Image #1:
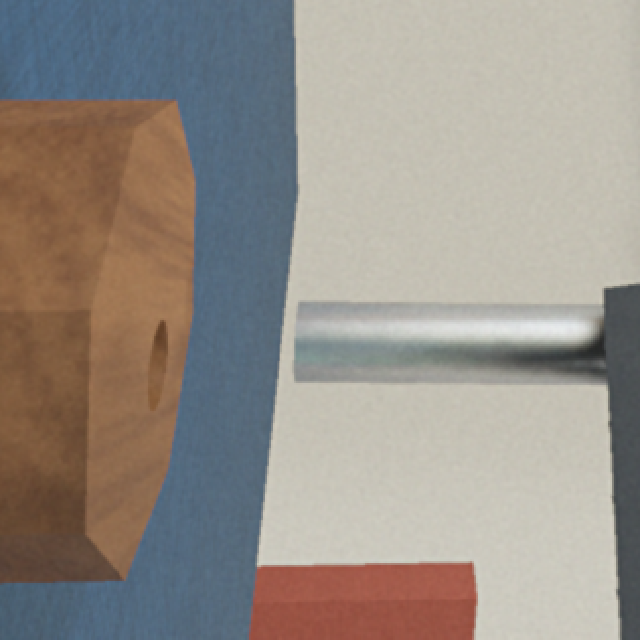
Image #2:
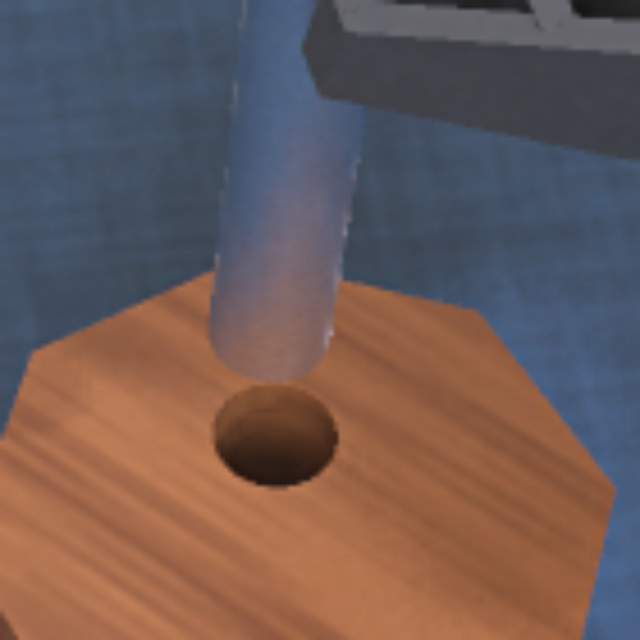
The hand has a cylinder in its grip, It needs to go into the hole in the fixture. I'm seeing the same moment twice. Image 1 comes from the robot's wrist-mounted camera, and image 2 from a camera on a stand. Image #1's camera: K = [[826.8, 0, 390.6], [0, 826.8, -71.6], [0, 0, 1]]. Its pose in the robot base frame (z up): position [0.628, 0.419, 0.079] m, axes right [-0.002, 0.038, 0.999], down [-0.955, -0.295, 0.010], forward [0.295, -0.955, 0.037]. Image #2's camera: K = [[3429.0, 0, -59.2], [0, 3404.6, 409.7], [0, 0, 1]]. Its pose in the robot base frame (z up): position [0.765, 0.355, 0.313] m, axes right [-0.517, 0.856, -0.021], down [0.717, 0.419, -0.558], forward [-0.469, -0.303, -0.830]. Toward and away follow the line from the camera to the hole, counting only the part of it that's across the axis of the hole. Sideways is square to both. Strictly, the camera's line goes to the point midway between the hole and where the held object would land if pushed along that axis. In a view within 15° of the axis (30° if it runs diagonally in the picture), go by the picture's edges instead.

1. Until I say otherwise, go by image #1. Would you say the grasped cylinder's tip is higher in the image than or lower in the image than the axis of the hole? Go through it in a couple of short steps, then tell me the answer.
Tip at [297, 341], hole at [158, 364]
Gap along the axis ≈ 19.5 mm
Pushed straight in, it lands at [160, 342]
Its miss has a component of 22.3 px up in the image
Scale that way ≈ 7.94 px/mm
Offset = 22.3 / 7.94 = 2.8 mm
Answer: higher

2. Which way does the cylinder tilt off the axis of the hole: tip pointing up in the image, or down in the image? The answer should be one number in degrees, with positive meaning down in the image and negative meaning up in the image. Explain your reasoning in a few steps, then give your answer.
Tip at [297, 341]
30 mm back along its center line: [504, 343]
If it were straight, that would be at [504, 339]
The difference has a component of 3.9 px down in the image
At about 7.72 px/mm, that's 3.9 / 7.72 = 0.5 mm
Its back end leans asin(0.5 / 30) = 1° that way, so its tip points up in the image
Answer: -1
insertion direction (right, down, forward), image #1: [-1.00, -0.01, -0.04]
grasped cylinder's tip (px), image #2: [268, 332]
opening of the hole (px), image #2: [274, 435]
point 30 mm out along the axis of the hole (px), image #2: [296, 240]
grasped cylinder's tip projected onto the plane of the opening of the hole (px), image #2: [256, 454]

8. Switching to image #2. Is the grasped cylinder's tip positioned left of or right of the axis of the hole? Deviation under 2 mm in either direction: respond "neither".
neither
